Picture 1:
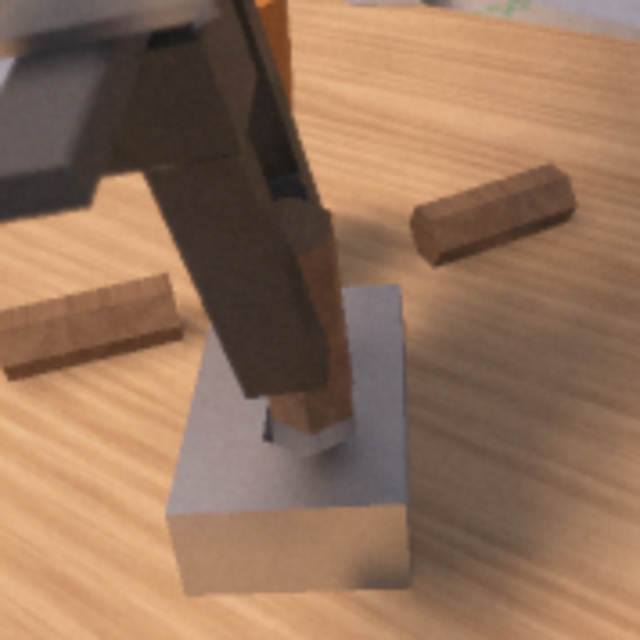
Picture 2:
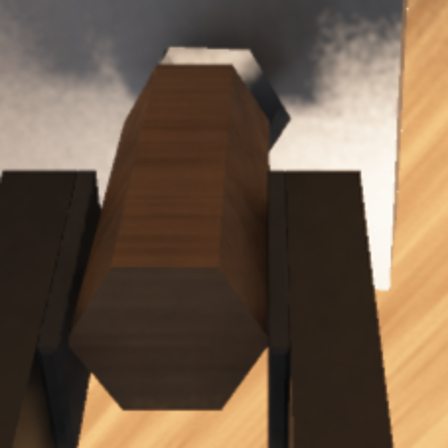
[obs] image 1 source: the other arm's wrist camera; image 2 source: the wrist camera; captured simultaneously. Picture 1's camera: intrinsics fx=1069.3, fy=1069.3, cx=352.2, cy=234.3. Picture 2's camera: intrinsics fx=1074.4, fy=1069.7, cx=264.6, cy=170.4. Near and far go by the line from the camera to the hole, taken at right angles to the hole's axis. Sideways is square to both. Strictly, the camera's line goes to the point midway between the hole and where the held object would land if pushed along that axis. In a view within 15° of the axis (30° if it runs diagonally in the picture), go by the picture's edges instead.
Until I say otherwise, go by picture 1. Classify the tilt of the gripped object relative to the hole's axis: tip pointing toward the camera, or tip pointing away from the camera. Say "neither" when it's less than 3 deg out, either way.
away
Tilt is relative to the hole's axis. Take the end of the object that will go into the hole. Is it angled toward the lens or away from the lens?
Away from the lens
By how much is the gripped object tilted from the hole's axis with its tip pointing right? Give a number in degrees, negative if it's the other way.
1
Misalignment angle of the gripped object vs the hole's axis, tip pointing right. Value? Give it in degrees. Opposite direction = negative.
1
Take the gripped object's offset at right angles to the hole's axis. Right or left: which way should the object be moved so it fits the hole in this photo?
left
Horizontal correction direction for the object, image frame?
left
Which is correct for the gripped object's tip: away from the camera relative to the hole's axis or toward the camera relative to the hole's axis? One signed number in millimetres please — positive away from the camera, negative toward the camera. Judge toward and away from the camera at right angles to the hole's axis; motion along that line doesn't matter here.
0.6
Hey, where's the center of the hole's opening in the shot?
[310, 420]
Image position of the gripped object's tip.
[313, 399]
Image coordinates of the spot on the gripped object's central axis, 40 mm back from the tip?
[286, 237]
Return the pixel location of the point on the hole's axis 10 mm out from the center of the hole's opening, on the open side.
[304, 378]
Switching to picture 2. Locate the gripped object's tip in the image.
[196, 122]
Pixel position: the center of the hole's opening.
[210, 114]
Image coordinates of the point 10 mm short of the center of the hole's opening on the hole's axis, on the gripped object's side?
[192, 152]
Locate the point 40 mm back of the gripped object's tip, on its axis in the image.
[170, 328]
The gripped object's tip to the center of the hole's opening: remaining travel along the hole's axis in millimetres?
4.3 mm
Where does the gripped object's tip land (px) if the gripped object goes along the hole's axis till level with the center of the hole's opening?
[204, 106]
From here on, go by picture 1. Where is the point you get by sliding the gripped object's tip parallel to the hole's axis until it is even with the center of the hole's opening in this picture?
[315, 417]
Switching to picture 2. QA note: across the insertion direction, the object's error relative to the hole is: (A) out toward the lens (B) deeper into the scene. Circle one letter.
A
